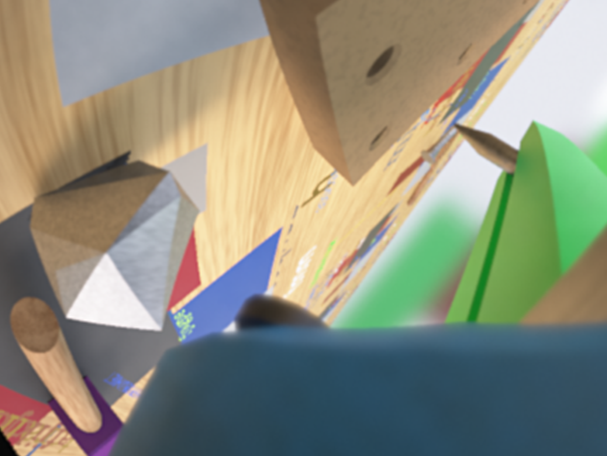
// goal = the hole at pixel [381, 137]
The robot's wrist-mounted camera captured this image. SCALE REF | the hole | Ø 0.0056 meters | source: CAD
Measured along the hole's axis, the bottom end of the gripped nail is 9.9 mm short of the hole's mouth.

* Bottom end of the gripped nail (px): (454, 124)
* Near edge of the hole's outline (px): (377, 135)
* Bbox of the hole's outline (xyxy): [371, 126, 390, 148]
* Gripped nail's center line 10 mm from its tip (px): (499, 152)
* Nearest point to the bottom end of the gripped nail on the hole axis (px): (418, 170)
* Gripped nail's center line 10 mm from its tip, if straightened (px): (496, 158)
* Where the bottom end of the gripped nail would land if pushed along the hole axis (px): (414, 90)

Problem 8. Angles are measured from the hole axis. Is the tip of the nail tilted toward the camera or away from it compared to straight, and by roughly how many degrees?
Away from the camera, 12°

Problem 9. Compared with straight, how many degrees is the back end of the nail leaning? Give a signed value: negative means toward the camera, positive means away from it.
-12°

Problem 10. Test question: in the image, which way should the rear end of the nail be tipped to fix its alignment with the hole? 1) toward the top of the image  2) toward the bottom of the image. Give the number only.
2

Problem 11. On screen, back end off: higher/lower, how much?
Higher, 6°

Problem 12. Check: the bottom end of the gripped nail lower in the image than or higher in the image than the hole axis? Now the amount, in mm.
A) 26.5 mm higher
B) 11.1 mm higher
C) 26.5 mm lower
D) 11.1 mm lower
B

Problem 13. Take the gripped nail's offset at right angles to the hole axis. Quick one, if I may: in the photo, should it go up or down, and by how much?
Down, 11.1 mm
